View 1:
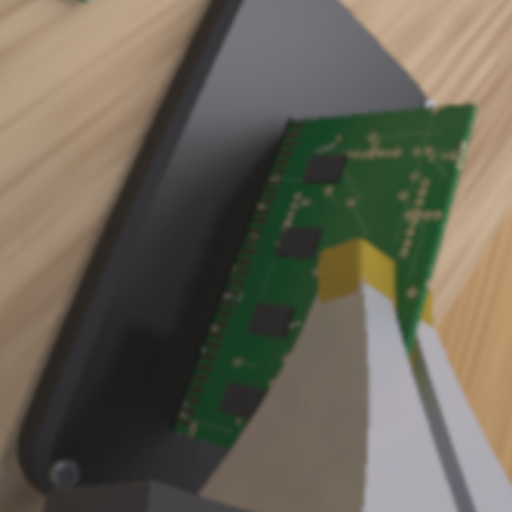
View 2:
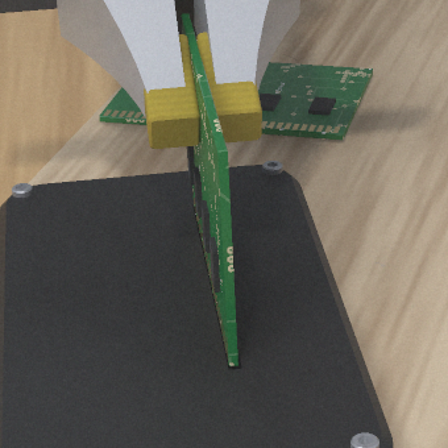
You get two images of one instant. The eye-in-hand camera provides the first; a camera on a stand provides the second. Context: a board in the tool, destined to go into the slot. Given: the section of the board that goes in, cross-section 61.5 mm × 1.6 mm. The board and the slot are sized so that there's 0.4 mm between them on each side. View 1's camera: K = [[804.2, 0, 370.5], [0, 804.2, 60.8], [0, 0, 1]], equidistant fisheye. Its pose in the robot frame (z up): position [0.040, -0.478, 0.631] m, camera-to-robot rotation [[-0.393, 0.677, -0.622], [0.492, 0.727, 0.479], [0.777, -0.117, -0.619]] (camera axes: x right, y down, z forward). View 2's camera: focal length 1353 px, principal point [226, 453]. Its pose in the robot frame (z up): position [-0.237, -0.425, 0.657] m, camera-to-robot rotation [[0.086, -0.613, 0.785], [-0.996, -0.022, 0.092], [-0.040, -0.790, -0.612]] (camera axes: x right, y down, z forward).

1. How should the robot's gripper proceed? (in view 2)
It's lined up and straight, so slide it straight in.
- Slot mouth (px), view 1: [235, 267]
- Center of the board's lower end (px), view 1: [236, 269]
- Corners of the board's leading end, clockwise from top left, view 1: [288, 124], [293, 128], [181, 427], [174, 424]
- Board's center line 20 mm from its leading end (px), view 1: [320, 276]
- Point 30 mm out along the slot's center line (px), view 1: [367, 278]
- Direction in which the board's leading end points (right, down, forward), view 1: [-0.78, 0.11, 0.62]
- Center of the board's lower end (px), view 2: [213, 278]
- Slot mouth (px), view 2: [215, 279]
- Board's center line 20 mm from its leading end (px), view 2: [208, 183]
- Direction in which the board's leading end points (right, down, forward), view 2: [0.05, 0.79, 0.61]
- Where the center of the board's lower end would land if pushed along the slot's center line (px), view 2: [214, 279]
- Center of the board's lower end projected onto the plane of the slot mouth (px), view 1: [236, 268]
